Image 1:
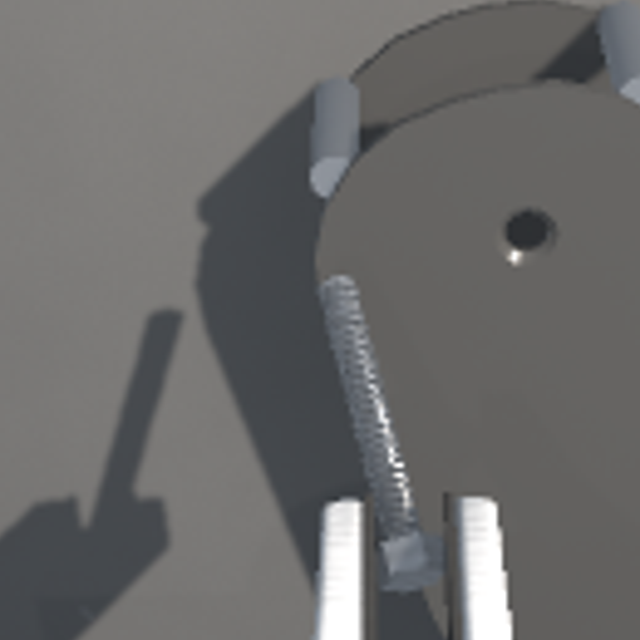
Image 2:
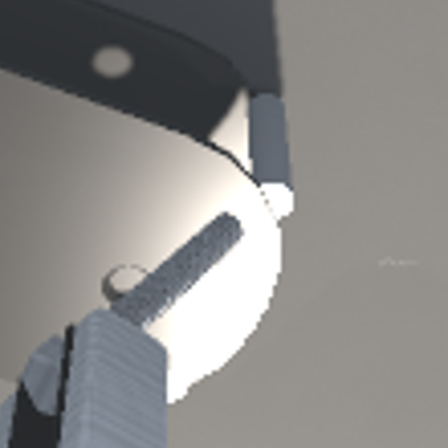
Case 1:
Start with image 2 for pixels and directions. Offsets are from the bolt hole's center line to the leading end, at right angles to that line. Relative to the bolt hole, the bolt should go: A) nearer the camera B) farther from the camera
B
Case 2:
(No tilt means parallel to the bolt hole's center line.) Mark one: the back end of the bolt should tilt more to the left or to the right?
right
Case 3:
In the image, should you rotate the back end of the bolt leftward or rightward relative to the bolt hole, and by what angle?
Rightward, 32°
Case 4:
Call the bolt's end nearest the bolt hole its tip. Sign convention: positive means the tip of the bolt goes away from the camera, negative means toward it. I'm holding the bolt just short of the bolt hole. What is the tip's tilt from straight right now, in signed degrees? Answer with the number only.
8
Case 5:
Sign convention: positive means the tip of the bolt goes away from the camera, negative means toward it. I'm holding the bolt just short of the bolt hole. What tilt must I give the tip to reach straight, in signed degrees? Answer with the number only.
-8
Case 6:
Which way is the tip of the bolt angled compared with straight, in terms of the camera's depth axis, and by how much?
Away from the camera, 8°
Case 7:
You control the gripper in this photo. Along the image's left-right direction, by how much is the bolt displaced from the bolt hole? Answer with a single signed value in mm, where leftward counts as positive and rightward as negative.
-11.6 mm
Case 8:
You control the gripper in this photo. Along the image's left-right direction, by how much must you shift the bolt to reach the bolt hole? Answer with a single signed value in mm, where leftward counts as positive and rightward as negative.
+11.6 mm
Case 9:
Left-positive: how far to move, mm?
11.6 mm
